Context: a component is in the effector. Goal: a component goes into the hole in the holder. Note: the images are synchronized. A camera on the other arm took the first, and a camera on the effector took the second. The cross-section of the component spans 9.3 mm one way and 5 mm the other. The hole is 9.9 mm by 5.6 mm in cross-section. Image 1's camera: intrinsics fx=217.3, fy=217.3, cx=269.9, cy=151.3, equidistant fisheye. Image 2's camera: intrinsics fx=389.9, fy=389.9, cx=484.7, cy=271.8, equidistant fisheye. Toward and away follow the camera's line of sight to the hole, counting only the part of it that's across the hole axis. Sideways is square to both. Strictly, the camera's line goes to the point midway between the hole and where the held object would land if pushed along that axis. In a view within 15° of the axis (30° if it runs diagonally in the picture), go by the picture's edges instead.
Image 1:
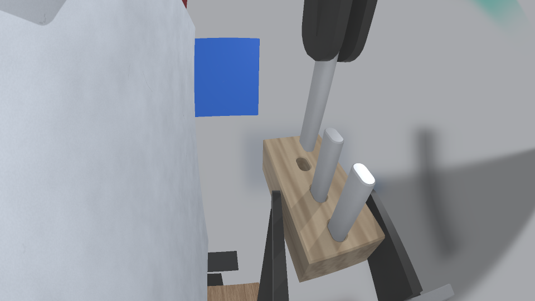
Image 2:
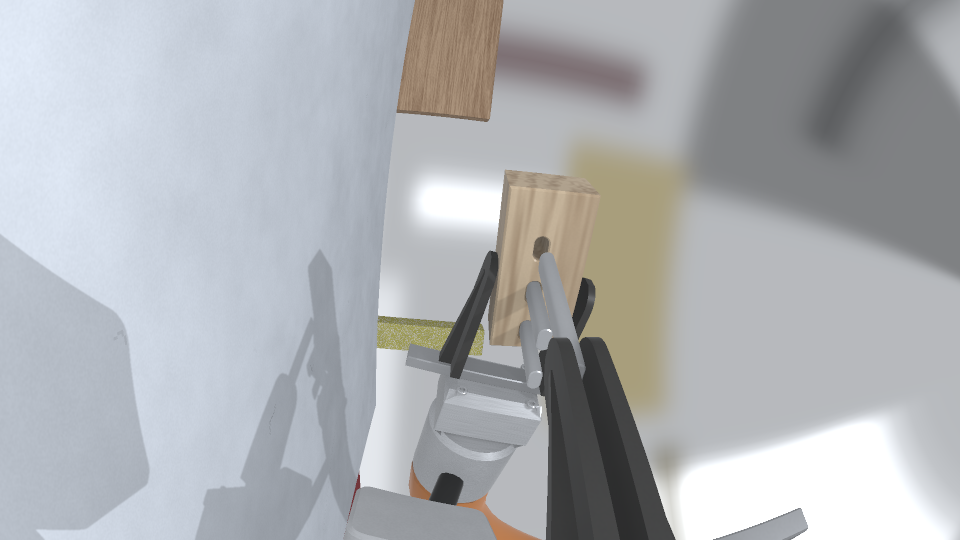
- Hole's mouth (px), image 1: (303, 163)
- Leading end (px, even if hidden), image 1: (306, 145)
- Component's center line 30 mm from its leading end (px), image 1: (320, 85)
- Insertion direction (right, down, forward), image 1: [-0.04, 0.78, 0.62]
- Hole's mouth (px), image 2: (541, 249)
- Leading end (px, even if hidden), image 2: (545, 262)
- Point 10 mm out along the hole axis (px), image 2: (545, 262)
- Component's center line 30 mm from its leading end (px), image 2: (561, 322)
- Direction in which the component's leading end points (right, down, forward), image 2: [-0.03, -0.59, 0.81]
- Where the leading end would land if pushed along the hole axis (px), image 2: (541, 249)
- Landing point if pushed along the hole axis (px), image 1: (303, 163)
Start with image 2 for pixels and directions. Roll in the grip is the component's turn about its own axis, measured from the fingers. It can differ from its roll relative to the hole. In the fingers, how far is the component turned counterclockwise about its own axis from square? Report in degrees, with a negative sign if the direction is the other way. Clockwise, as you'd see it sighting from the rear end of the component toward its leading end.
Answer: 0
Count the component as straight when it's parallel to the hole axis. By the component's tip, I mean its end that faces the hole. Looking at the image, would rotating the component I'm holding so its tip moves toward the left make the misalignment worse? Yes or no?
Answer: No
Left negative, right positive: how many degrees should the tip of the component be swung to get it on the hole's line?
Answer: -2°
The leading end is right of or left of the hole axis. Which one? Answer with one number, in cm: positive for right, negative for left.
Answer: 0.0
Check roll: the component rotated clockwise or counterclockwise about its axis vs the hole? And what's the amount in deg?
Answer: Counterclockwise, 3°
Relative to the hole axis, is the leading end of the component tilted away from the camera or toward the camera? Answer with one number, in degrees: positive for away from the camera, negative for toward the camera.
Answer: -6
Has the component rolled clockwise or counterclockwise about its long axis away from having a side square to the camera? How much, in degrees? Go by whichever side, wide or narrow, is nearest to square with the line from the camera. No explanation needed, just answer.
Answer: Clockwise, 20°
